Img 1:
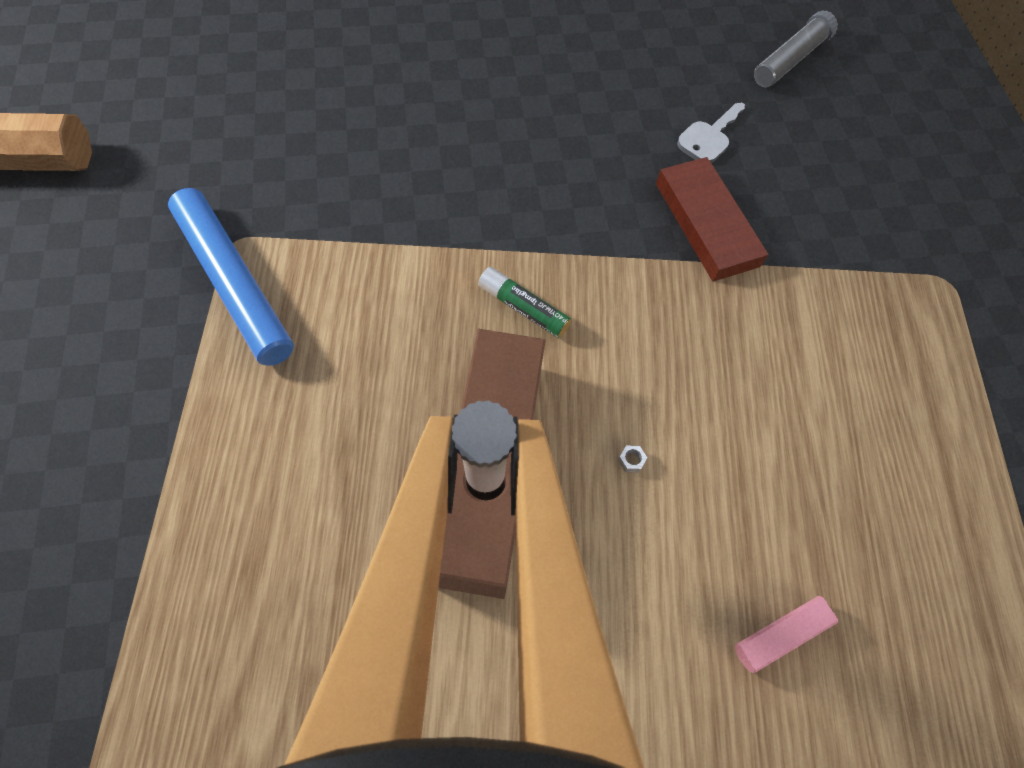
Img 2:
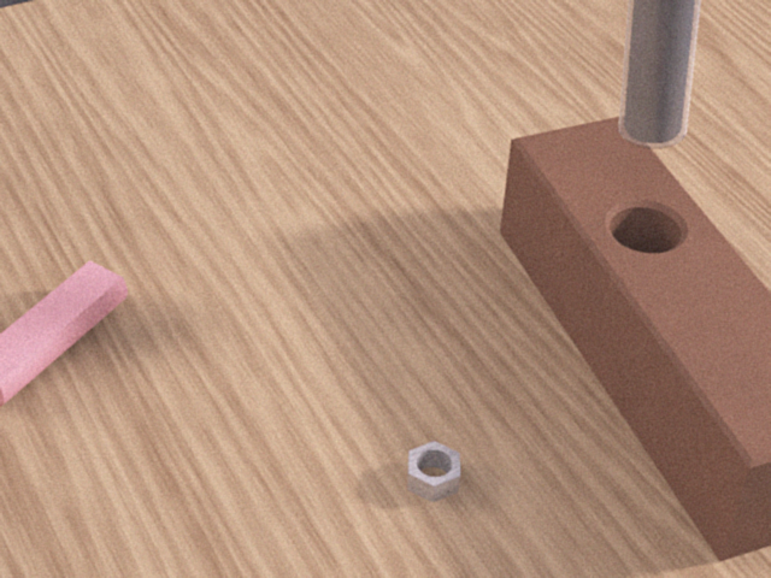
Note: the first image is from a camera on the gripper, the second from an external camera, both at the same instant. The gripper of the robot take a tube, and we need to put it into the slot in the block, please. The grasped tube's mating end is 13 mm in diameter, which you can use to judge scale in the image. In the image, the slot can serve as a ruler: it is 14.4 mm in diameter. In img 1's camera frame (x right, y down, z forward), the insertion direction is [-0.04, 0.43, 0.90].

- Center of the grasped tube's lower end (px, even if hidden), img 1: [485, 473]
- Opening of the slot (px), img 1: [486, 479]
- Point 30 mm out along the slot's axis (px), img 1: [486, 451]
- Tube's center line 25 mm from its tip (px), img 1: [484, 458]
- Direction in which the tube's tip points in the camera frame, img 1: [-0.03, 0.30, 0.95]
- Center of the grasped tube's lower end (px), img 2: [651, 134]
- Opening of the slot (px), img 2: [646, 226]
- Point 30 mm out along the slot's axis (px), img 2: [671, 104]
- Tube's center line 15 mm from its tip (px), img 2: [658, 64]
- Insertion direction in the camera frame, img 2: [-0.04, 0.73, 0.68]
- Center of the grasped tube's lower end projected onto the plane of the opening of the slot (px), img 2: [635, 214]
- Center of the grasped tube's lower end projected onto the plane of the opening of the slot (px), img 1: [484, 490]
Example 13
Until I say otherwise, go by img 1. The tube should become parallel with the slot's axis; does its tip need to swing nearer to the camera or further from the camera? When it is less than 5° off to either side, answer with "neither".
Nearer
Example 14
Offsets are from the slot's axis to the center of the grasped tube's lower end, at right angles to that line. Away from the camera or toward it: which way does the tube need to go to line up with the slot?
away
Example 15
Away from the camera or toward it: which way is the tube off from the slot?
toward
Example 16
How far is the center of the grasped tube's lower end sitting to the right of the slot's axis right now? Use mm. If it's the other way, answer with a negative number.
-0.4
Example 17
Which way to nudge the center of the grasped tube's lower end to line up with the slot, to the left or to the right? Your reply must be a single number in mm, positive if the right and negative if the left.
0.4
